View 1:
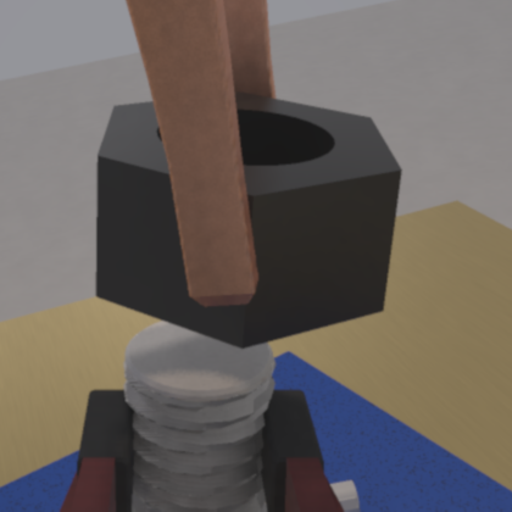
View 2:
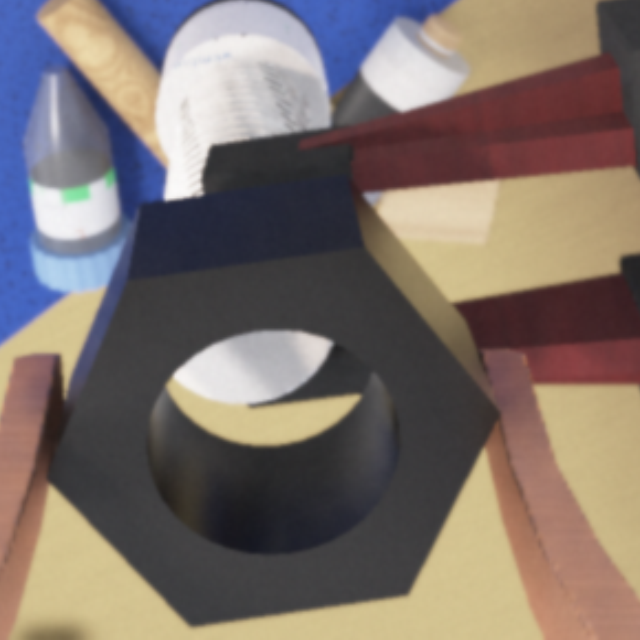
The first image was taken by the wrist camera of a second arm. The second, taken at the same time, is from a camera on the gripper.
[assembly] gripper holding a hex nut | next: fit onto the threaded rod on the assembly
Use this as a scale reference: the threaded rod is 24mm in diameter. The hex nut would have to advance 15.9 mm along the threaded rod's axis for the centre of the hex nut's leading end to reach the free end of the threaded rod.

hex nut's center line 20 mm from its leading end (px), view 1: (245, 137)
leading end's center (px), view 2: (268, 348)

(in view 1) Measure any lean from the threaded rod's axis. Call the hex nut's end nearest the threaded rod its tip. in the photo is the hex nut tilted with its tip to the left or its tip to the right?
left

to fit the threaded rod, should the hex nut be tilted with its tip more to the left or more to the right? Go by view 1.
right

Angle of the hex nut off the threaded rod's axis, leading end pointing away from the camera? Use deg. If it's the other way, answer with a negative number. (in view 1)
1

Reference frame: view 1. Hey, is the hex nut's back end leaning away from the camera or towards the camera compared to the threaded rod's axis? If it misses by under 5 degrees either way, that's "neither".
neither
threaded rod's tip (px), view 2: (243, 325)

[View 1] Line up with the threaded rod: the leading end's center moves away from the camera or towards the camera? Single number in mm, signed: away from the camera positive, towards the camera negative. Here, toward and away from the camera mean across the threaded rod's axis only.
3.4
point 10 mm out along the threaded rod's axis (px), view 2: (243, 366)
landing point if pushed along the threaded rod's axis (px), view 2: (265, 283)
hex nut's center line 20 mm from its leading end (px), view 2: (274, 443)
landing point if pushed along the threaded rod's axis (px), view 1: (233, 363)
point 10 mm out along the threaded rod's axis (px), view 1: (199, 292)
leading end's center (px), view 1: (236, 267)
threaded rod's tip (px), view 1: (199, 350)

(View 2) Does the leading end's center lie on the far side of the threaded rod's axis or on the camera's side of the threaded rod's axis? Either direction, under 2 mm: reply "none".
camera's side

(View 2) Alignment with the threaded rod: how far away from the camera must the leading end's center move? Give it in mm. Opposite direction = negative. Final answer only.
5.7

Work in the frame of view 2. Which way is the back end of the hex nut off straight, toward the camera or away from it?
Toward the camera, by 2°.

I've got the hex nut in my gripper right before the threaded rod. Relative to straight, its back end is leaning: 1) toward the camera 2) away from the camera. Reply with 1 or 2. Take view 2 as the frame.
1
